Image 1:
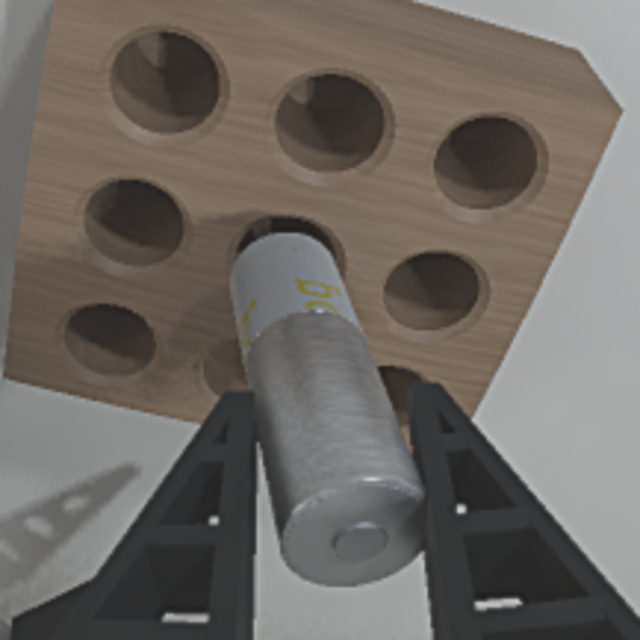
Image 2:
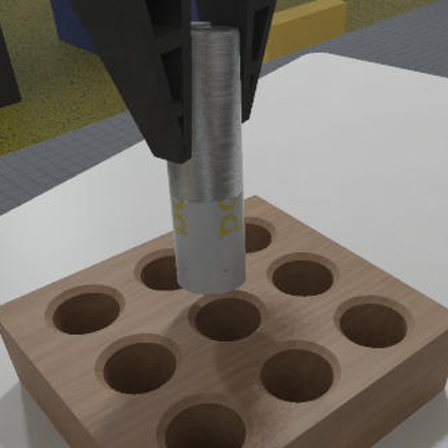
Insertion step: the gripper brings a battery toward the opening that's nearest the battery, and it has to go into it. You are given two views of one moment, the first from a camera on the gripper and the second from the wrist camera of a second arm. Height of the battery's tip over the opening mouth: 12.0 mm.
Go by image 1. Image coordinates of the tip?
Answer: (283, 279)

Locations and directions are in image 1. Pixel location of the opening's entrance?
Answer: (285, 265)

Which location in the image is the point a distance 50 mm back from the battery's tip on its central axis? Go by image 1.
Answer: (330, 443)

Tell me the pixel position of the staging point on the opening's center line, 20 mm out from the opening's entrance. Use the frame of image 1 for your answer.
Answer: (284, 324)

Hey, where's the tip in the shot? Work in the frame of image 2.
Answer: (212, 279)

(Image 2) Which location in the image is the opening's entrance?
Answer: (227, 314)

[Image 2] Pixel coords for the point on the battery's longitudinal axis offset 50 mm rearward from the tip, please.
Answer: (201, 111)

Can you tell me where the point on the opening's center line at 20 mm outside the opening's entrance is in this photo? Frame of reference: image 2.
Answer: (223, 263)

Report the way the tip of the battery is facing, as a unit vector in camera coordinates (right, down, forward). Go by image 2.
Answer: [0.00, 0.86, 0.52]

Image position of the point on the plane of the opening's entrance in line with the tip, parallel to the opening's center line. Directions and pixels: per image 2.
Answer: (214, 309)

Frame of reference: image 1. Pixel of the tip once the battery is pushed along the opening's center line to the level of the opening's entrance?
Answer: (284, 245)

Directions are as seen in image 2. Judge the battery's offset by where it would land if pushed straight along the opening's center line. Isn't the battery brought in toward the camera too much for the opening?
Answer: No

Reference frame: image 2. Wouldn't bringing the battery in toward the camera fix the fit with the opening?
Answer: Yes

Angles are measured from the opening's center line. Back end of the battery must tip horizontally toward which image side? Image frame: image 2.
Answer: Left

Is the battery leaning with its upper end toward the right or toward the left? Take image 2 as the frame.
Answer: Its upper end is leaning toward the right.

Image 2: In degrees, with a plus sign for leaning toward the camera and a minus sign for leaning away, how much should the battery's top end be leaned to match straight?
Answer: +10°

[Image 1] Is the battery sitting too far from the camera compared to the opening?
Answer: No
